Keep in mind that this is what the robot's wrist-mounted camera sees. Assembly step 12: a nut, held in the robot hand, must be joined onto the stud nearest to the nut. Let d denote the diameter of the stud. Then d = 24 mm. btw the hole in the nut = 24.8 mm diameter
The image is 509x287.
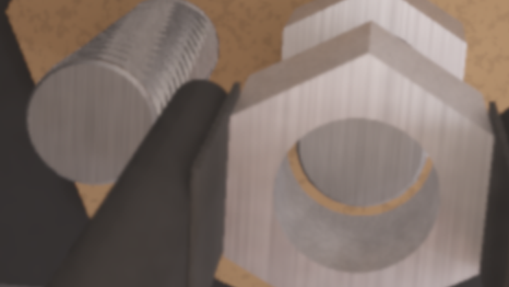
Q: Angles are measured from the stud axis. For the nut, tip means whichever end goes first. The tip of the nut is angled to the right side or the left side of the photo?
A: It is angled to the left side.
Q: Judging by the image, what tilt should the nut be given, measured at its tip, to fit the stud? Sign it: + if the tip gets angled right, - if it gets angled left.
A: 1.7°
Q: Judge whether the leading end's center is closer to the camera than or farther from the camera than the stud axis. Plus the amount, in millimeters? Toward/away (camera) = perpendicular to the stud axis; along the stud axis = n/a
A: Closer, 2.7 mm
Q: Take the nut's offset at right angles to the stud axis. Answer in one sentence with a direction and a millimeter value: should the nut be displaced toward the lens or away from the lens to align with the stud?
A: It should be displaced 2.7 mm away from the lens.
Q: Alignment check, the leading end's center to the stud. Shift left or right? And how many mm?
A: 0.0 mm
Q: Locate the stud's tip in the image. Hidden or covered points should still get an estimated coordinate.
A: (361, 146)
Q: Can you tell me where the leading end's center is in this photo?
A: (361, 147)
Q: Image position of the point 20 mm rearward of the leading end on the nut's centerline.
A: (357, 195)
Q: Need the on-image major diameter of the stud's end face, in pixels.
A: 124 px
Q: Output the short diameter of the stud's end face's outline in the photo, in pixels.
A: 116 px
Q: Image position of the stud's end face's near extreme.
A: (370, 88)
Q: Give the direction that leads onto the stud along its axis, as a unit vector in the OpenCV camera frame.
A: [0.00, -0.20, 0.98]
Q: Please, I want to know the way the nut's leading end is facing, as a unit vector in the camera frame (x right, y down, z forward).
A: [-0.03, -0.23, 0.97]
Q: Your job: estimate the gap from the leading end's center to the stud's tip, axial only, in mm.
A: 7.9 mm
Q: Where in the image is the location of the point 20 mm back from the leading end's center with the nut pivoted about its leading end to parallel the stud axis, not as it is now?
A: (353, 192)
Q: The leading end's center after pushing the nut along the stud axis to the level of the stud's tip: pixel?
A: (363, 132)
